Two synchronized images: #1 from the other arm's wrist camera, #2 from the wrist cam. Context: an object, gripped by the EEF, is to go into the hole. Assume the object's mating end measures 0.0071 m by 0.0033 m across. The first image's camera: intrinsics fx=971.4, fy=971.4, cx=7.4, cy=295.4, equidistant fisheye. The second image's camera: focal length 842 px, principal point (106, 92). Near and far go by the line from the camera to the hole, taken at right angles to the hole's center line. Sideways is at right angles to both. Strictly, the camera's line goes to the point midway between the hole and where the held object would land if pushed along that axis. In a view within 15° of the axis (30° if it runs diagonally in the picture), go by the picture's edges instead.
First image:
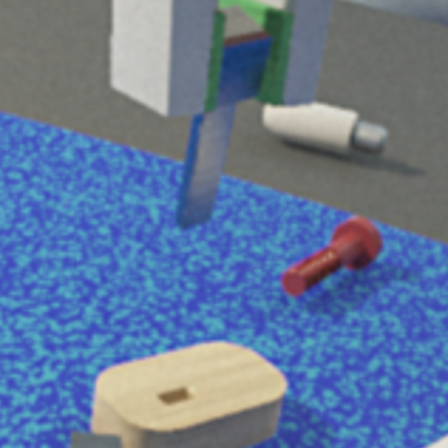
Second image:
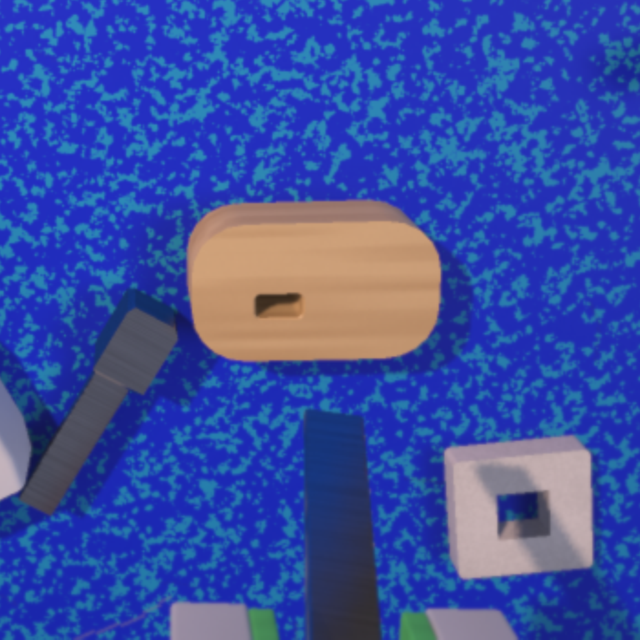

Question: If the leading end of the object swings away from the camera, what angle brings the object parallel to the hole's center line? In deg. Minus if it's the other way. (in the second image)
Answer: 13
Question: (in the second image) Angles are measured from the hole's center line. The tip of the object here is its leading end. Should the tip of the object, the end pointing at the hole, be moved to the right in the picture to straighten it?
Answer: No
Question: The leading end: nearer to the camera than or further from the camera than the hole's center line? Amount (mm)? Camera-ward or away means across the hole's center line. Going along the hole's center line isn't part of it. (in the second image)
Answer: Nearer, 3 mm
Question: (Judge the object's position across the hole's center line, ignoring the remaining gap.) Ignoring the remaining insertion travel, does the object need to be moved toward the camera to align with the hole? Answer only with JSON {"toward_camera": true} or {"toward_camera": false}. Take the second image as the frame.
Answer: {"toward_camera": false}
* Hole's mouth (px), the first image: (176, 395)
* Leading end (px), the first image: (192, 220)
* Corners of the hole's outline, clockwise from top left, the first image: (155, 394), (186, 385), (198, 396), (166, 405)
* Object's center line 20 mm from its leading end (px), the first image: (208, 139)
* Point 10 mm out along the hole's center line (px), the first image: (183, 354)
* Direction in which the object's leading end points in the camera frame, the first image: [-0.01, 0.66, 0.75]
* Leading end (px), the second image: (333, 421)
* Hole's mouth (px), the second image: (279, 306)
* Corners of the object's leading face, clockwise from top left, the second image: (304, 408), (364, 416), (361, 434), (302, 426)
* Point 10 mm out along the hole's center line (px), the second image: (290, 334)
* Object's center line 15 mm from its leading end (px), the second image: (338, 533)
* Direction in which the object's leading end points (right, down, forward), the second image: [0.19, -0.48, 0.85]
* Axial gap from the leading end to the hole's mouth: 38 mm
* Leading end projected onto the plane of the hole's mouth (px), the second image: (278, 290)
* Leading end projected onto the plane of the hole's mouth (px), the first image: (168, 388)
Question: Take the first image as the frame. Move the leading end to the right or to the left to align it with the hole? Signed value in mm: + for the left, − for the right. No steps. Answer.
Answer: -2
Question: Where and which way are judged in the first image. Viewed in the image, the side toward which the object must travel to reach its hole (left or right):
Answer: Right
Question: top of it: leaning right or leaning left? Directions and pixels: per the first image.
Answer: right
